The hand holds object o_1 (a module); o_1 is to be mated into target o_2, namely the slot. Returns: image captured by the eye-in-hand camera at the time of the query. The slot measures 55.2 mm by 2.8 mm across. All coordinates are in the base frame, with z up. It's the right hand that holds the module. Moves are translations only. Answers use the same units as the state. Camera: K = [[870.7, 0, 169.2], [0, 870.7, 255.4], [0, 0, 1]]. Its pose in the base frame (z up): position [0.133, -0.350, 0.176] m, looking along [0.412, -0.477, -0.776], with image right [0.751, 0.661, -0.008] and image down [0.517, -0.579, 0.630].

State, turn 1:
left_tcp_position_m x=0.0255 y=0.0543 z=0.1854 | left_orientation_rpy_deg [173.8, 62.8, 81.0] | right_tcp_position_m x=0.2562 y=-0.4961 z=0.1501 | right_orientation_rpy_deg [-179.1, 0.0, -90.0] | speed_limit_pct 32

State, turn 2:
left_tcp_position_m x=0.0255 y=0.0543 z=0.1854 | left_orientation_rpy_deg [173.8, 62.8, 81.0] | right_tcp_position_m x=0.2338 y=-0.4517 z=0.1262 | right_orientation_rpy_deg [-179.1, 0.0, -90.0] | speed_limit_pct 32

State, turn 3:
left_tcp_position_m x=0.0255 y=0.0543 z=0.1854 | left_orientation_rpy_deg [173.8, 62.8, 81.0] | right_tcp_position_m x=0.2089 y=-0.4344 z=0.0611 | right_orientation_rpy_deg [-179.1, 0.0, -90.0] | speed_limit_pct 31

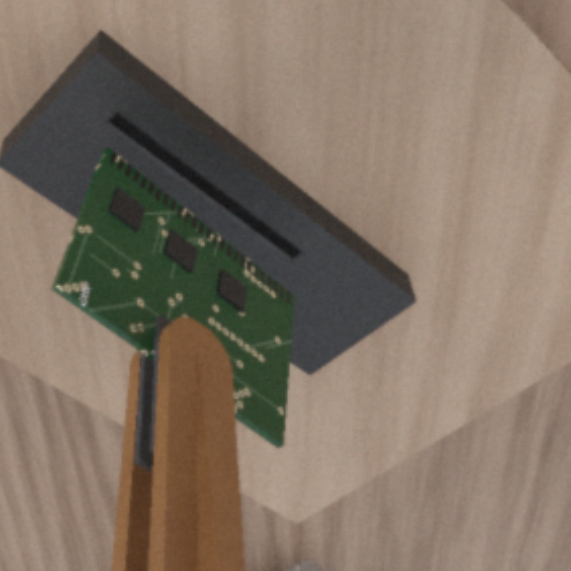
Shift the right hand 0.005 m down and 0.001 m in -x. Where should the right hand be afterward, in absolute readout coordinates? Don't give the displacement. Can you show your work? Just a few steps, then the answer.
Now at x=0.2089 y=-0.4344 z=0.0611
Move by x=-0.0010 y=0.0000 z=-0.0050
x: 0.2089 - 0.0010 = 0.2079
y: -0.4344 + 0.0000 = -0.4344
z: 0.0611 - 0.0050 = 0.0561
Answer: x=0.2079 y=-0.4344 z=0.0561
